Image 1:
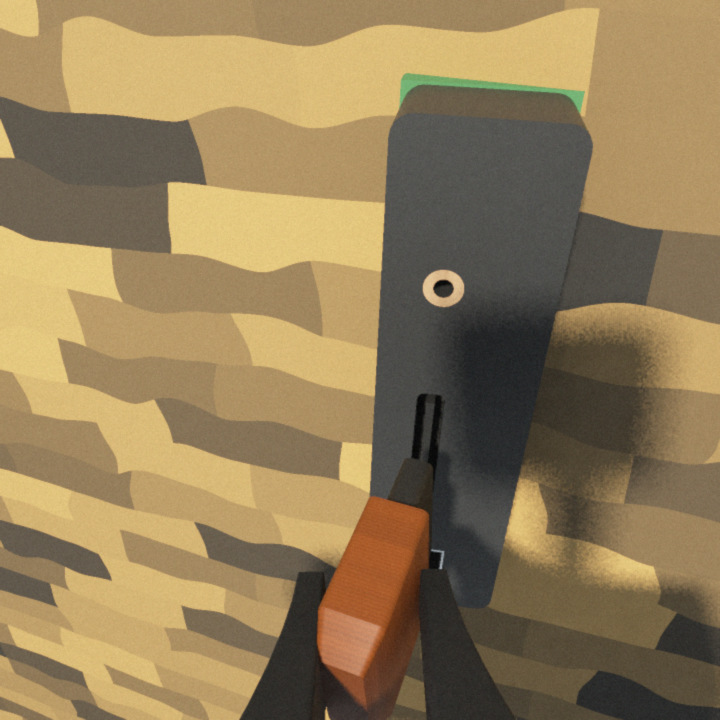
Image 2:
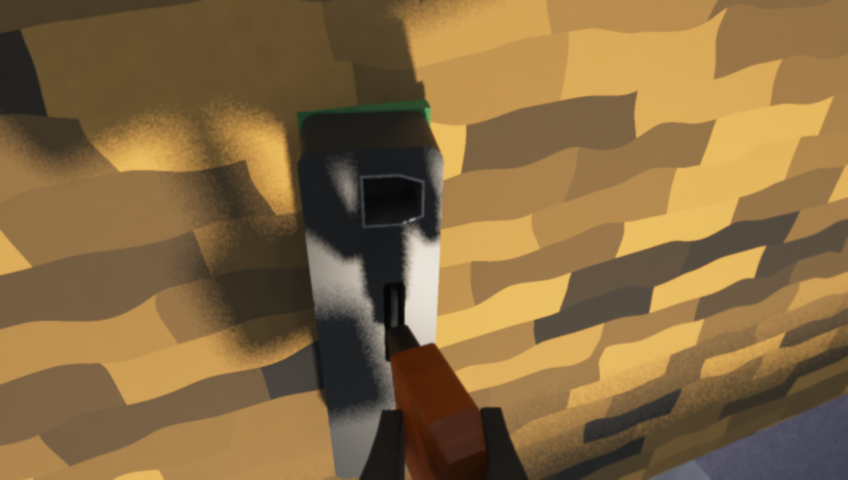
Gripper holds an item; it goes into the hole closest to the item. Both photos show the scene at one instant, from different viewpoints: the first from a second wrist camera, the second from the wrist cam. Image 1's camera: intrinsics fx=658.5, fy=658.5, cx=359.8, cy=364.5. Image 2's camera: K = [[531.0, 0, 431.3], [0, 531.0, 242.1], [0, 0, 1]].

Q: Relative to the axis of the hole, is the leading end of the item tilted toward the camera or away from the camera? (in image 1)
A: toward

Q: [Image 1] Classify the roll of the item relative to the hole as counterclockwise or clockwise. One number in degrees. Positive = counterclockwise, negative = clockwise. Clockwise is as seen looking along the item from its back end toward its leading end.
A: 3

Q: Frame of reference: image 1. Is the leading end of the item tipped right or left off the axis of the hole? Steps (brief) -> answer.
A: Leading end at (418, 507)
30 mm back along its center line: (367, 642)
If it were straight, that would be at (404, 638)
The difference has a component of 37.1 px left
At about 5.87 px/mm, that's 37.1 / 5.87 = 6.3 mm
Its back end leans asin(6.3 / 30) = 12° that way, so its leading end points right
Answer: right

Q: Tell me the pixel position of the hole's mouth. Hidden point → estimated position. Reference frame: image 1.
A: (425, 448)

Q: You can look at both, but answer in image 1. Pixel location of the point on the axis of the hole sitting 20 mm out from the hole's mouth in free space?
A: (418, 512)

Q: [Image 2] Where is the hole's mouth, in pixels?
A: (394, 324)

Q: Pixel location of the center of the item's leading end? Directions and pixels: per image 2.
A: (402, 373)

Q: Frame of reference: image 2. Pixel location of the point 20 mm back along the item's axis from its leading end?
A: (431, 426)

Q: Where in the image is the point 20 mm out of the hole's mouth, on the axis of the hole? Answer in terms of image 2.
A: (403, 377)

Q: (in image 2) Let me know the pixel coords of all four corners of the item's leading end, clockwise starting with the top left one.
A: (385, 328), (408, 322), (417, 413), (397, 420)

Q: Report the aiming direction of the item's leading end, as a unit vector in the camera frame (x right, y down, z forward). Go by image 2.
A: [-0.37, -0.40, 0.84]

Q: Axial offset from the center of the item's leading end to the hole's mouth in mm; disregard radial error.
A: 18.7 mm

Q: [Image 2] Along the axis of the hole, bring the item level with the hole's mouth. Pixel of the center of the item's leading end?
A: (394, 324)

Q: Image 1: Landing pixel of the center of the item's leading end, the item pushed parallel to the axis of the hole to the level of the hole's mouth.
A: (425, 448)

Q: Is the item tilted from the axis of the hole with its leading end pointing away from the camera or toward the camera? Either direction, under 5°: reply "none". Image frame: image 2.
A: away

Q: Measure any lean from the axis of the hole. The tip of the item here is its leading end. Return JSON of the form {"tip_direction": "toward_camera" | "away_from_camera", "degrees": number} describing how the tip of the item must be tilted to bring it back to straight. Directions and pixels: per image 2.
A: {"tip_direction": "toward_camera", "degrees": 7}

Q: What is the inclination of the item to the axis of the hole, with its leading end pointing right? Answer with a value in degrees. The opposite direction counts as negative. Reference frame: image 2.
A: -13

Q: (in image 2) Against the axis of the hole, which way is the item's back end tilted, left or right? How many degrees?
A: right, 13°
